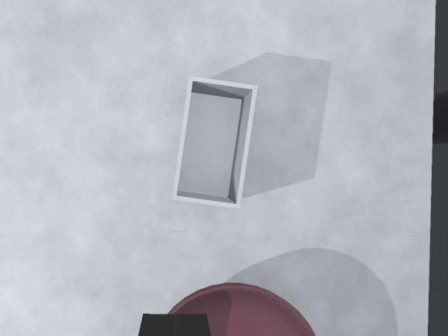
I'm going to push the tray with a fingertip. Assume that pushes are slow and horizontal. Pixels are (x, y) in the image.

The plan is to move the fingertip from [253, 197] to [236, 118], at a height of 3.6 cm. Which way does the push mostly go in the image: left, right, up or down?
up

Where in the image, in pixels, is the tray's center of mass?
[211, 144]

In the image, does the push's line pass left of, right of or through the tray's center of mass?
Right of it

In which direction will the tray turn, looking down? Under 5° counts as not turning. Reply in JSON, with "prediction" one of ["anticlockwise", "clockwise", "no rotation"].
{"prediction": "anticlockwise"}
